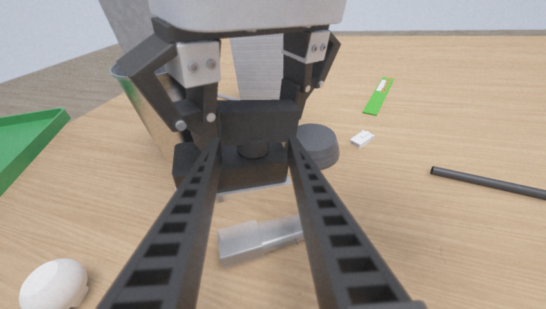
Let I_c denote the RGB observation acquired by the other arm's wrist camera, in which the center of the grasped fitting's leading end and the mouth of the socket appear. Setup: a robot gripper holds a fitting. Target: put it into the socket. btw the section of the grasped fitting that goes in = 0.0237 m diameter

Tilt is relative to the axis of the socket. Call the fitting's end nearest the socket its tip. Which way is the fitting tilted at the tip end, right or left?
Left
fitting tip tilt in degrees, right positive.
-2.4
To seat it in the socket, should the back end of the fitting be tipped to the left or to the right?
left
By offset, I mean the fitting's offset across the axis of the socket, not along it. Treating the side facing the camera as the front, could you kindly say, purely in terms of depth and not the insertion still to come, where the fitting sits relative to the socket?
In front of it
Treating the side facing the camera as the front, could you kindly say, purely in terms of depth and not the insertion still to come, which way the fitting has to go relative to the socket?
Toward the back
